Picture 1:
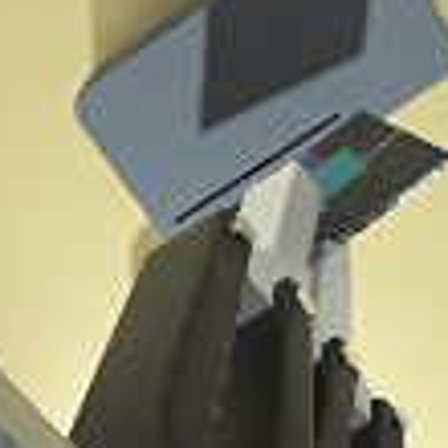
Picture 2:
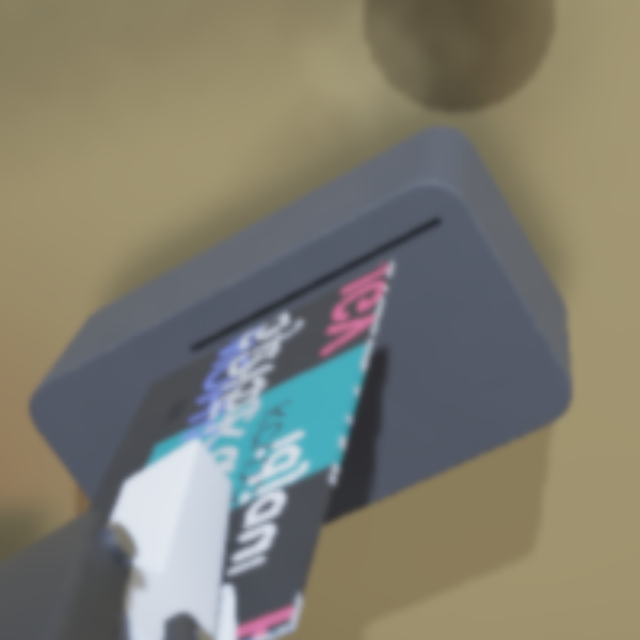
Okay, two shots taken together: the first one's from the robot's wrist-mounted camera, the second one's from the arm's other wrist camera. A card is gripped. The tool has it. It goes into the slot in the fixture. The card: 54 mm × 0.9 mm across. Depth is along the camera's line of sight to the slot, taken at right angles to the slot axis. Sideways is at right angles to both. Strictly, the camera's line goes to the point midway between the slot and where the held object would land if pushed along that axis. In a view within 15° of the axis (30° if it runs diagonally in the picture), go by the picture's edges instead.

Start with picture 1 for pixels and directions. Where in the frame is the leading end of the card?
(280, 171)
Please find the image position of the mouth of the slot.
(255, 169)
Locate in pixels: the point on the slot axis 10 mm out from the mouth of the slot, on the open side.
(257, 180)
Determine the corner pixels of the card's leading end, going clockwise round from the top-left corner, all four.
(201, 228), (357, 112), (359, 115), (204, 231)
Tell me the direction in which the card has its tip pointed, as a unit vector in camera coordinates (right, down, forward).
[-0.19, -0.06, 0.98]
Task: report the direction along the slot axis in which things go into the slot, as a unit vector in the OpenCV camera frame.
[-0.15, -0.21, 0.97]
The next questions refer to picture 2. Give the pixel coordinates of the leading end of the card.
(266, 326)
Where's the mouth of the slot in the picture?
(310, 288)
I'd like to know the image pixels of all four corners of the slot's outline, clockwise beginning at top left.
(192, 345), (434, 218), (438, 225), (196, 352)
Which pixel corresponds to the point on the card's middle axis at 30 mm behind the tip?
(226, 426)
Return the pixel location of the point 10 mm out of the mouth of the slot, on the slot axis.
(302, 309)
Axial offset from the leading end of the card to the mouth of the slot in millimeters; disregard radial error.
11.9 mm
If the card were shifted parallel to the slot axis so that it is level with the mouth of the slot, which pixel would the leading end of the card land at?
(277, 299)
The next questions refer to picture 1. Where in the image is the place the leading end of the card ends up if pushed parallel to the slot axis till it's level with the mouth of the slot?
(277, 158)
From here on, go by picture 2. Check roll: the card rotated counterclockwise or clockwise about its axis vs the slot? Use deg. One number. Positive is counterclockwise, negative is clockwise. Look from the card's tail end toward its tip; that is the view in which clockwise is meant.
2
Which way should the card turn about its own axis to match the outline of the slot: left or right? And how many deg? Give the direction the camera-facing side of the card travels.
right, 2 degrees
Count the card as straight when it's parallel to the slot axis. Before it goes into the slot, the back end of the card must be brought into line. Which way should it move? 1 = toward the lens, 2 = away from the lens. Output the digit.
1
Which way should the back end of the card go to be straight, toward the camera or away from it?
Toward the camera, by 9°.
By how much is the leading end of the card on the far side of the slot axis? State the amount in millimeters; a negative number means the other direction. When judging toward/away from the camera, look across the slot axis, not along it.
4.8
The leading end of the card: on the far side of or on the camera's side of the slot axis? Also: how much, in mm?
far side, 4.8 mm
